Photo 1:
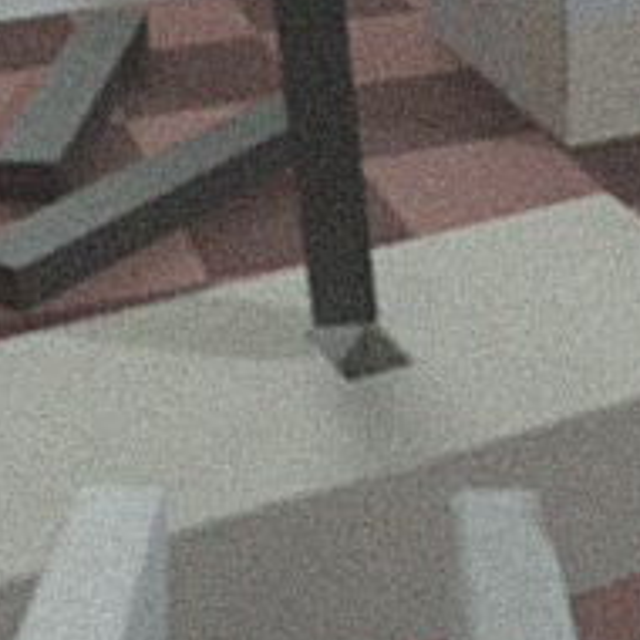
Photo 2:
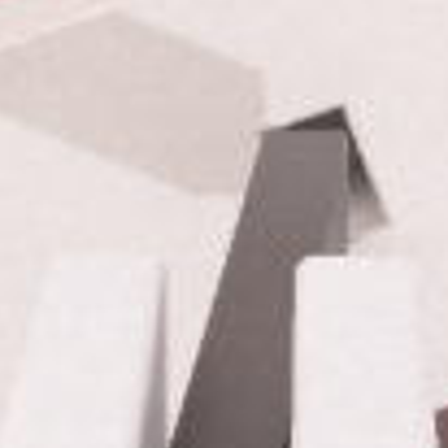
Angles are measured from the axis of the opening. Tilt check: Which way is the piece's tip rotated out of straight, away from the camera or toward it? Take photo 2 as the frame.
The tip is rotated 2° toward the camera.
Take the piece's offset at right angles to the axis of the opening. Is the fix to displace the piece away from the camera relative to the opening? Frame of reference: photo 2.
Yes
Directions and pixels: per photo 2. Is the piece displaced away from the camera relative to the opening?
No
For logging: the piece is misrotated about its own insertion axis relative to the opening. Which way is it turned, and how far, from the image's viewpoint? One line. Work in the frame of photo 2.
clockwise 21 degrees
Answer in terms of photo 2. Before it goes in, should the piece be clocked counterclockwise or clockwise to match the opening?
counterclockwise
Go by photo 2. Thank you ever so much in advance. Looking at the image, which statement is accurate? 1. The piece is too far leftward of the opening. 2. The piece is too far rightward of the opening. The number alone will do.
1
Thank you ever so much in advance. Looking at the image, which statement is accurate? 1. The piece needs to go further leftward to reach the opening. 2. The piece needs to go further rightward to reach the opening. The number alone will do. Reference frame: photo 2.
2
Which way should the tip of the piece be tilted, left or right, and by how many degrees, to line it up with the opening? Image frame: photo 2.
Left, 3 degrees
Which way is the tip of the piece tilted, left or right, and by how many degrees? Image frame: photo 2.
Right, 3 degrees
